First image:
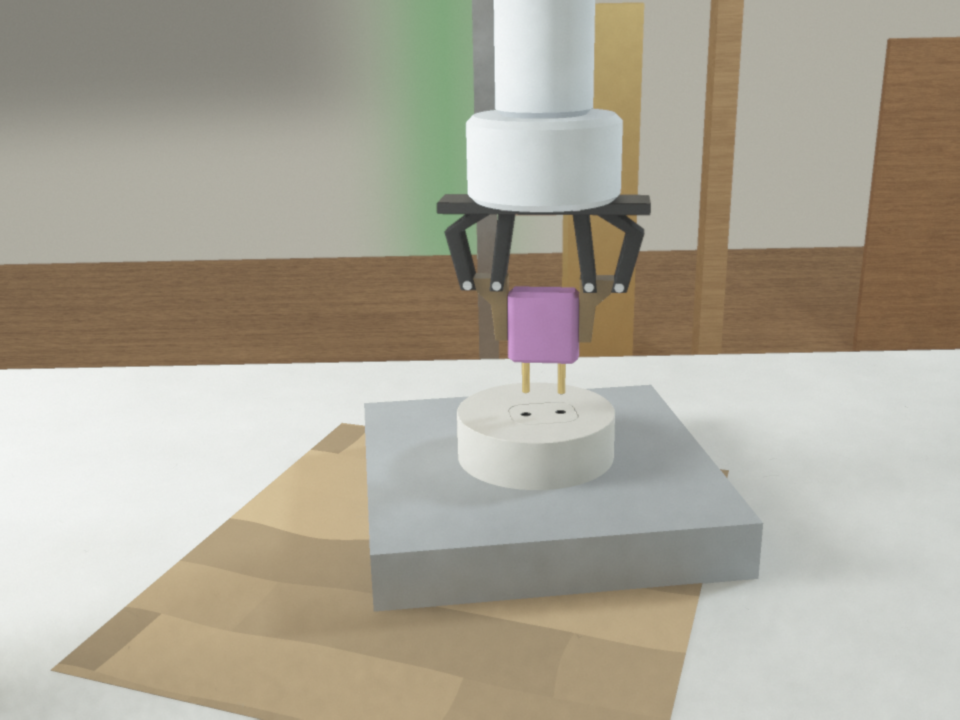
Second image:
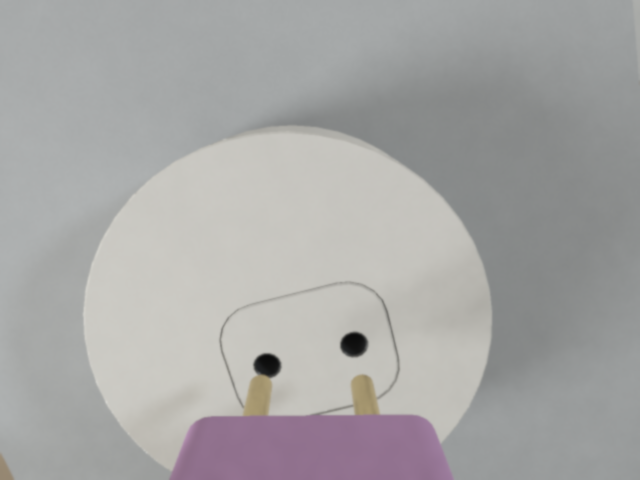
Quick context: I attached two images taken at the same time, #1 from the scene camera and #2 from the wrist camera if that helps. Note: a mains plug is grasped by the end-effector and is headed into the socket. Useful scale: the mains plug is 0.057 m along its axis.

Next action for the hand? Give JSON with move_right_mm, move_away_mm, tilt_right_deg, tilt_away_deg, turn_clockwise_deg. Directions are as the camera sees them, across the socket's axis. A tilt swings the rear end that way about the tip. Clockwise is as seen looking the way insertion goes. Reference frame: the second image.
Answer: {"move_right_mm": -0.2, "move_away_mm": 0.4, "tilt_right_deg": 0, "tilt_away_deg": 0, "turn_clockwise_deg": -15}
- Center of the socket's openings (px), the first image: (543, 413)
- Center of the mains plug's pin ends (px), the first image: (543, 392)
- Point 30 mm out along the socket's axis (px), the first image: (543, 360)
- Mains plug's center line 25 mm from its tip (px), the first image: (543, 348)
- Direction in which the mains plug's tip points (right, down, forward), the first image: [0.02, 0.94, 0.34]
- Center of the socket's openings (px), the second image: (310, 355)
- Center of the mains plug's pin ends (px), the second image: (311, 383)
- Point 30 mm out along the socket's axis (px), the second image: (310, 450)
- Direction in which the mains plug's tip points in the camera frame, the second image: [-0.02, -0.26, 0.96]
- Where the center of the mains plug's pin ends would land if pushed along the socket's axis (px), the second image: (311, 353)
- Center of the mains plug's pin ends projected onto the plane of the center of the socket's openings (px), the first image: (543, 412)
